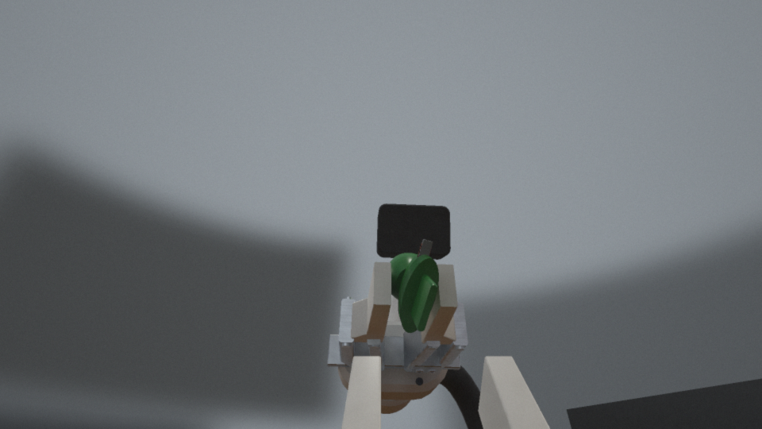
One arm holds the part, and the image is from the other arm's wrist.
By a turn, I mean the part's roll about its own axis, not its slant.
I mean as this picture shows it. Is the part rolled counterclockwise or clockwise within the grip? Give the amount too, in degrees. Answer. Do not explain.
clockwise, 15°

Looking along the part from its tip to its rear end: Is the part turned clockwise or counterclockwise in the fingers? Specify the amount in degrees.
clockwise, 15°

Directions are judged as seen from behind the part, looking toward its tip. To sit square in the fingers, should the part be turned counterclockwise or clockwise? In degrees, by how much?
clockwise, 15°
